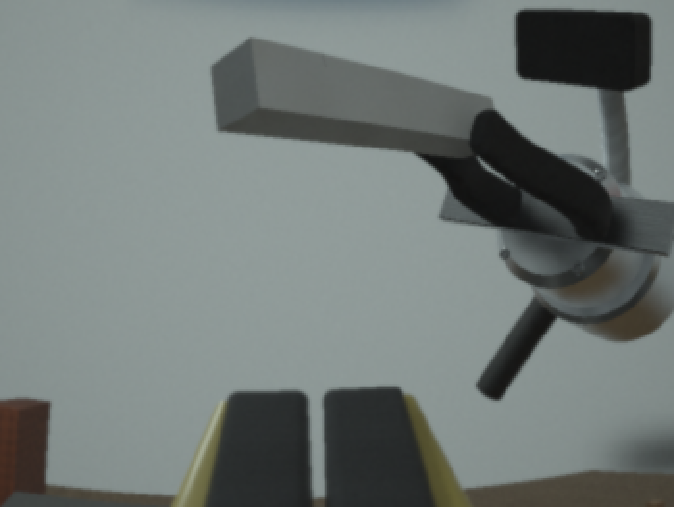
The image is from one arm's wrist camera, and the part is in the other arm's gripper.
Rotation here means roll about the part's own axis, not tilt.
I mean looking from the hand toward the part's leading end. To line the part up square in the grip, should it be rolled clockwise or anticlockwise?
anticlockwise
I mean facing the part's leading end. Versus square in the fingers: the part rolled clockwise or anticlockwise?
anticlockwise
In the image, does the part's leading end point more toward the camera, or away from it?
toward
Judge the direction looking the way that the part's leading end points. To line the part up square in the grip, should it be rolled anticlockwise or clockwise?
anticlockwise
